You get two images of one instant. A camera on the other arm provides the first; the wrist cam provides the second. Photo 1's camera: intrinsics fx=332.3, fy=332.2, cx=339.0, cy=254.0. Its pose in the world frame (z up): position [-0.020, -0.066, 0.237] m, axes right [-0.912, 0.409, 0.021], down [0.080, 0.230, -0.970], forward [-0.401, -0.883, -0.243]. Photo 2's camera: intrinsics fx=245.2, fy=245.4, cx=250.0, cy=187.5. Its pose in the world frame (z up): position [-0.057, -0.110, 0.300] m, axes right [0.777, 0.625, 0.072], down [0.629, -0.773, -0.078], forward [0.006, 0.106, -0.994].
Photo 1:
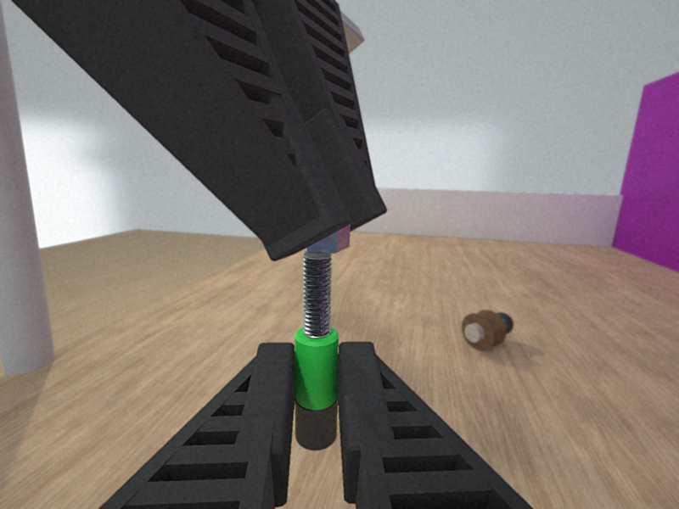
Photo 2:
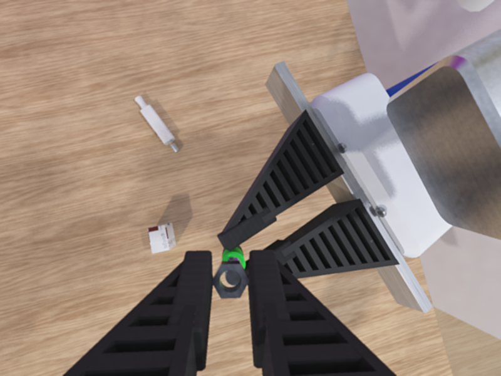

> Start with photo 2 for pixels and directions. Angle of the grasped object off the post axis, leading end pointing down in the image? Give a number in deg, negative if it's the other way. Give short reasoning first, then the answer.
Leading end at (230, 276)
10 mm back along its center line: (230, 286)
If it were straight, that would be at (230, 286)
The difference has a component of 0.1 px up in the image
At about 3.81 px/mm, that's 0.1 / 3.81 = 0.0 mm
Its rear end leans asin(0.0 / 10) = 0° that way
So: 0
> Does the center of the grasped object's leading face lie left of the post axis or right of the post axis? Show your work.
Leading end at (230, 276), post at (234, 276)
Gap along the axis ≈ 1.1 mm
Pushed straight on, it lands at (230, 275)
Its miss has a component of 3.7 px left
Scale that way ≈ 3.18 px/mm
Offset = 3.7 / 3.18 = 1.2 mm
So: left
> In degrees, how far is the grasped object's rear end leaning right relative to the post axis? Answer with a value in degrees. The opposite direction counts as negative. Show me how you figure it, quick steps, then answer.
Leading end at (230, 276)
10 mm back along its center line: (230, 286)
If it were straight, that would be at (230, 286)
The difference has a component of 0.2 px left
At about 3.71 px/mm, that's 0.2 / 3.71 = 0.1 mm
Its rear end leans asin(0.1 / 10) = 1° that way, so its leading end points right
So: -1
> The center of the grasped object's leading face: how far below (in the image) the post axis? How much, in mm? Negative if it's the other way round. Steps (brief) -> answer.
Leading end at (230, 276), post at (234, 276)
Gap along the axis ≈ 1.1 mm
Pushed straight on, it lands at (230, 275)
Its miss has a component of 1.3 px up in the image
Scale that way ≈ 3.26 px/mm
Offset = 1.3 / 3.26 = 0.4 mm
So: -0.4
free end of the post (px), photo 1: (317, 253)
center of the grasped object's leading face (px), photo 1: (322, 247)
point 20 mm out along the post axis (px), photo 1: (318, 149)
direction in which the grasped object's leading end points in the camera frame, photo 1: [-0.03, 0.97, 0.25]
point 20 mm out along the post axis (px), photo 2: (236, 299)
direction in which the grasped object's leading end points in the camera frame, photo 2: [-0.08, 0.09, 0.99]
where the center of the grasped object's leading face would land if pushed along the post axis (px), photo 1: (322, 252)
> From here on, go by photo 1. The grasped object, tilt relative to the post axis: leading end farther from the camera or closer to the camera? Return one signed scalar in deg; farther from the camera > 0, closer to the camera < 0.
0
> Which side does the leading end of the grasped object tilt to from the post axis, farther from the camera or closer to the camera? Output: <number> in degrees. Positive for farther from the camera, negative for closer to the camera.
0
